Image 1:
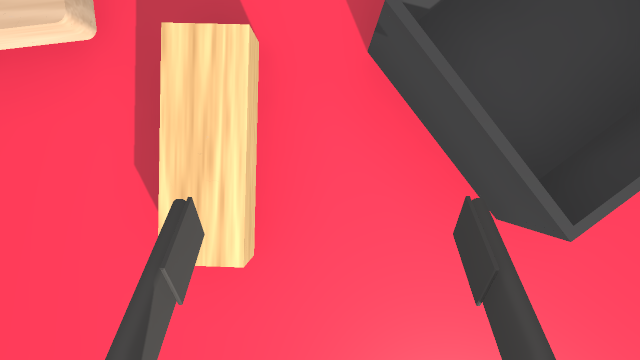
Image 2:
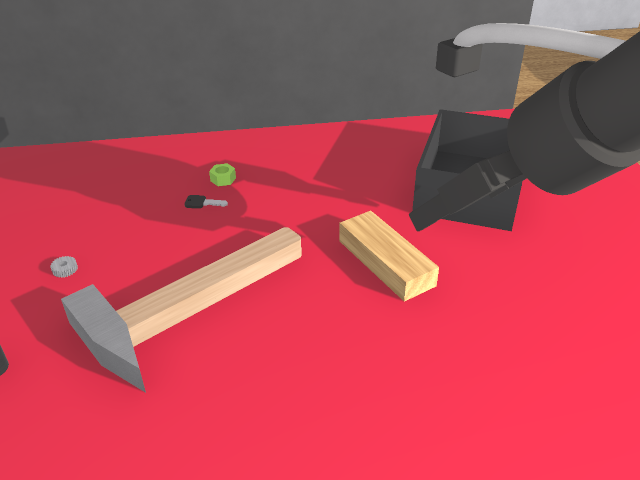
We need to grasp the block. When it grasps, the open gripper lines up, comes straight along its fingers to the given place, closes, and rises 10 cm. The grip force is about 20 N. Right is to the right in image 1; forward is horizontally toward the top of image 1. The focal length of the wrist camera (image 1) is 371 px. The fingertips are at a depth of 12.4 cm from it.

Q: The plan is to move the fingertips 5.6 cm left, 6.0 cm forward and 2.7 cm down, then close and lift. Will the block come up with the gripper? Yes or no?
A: No
